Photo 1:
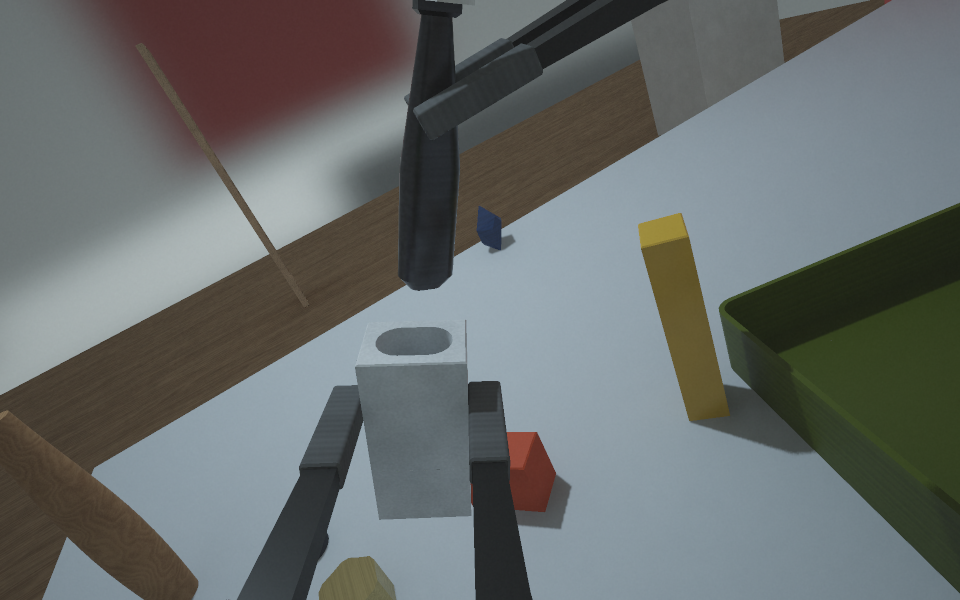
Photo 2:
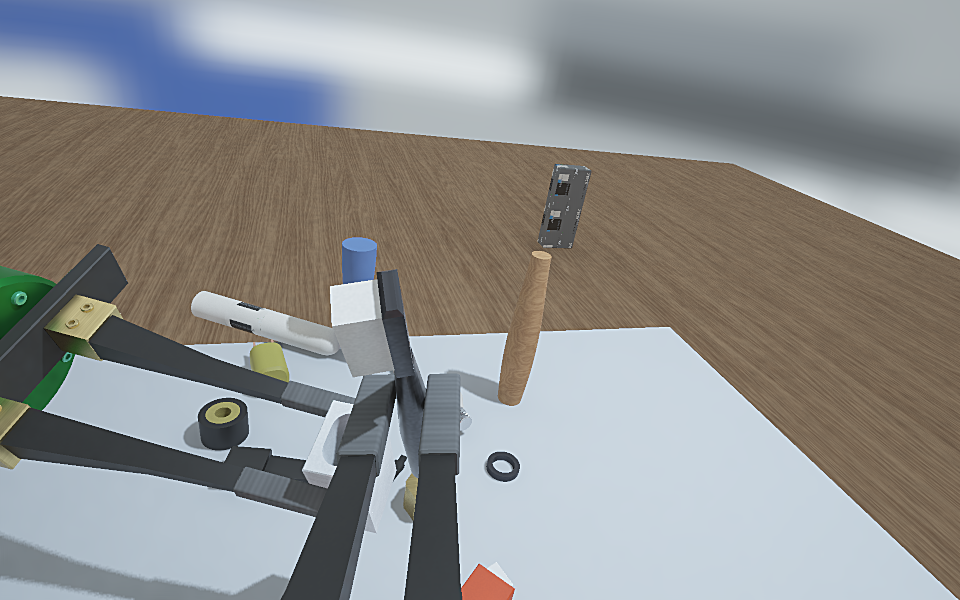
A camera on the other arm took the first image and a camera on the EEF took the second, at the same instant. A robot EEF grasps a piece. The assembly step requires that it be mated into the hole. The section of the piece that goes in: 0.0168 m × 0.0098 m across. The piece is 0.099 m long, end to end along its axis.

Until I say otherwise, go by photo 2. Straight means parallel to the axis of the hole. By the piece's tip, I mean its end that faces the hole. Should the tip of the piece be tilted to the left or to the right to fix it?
The tip should be tilted to the left.

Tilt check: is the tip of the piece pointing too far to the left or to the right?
right

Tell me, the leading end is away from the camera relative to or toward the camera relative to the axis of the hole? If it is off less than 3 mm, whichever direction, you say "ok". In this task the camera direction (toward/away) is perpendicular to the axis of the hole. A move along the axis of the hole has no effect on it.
Toward

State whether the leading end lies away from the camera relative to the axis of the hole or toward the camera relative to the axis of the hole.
Toward

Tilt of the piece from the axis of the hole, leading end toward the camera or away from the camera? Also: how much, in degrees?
Away, 5 degrees

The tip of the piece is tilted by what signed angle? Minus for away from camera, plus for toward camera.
-5°

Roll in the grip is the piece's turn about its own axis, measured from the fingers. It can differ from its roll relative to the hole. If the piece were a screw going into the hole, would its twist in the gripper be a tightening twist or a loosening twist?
It would be a loosening twist of 11 degrees.

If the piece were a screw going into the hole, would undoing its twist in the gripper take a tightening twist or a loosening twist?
It would take a tightening twist of 11 degrees.

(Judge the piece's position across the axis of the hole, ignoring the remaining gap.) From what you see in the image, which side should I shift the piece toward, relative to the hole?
The left

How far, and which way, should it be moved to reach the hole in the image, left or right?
24.4 mm left

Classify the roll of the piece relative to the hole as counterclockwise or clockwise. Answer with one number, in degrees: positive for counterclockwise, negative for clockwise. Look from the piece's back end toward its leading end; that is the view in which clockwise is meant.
24
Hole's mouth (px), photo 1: (414, 340)
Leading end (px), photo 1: (425, 285)
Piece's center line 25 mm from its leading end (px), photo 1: (428, 207)
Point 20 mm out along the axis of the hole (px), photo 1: (408, 271)
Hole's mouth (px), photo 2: (344, 438)
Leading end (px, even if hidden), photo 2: (424, 458)
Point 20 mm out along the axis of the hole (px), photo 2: (335, 411)
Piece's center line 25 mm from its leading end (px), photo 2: (418, 431)
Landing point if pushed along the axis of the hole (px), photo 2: (424, 458)
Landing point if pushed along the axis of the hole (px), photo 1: (425, 286)

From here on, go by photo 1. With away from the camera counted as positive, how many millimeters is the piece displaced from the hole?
28.5 mm

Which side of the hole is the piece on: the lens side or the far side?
the far side
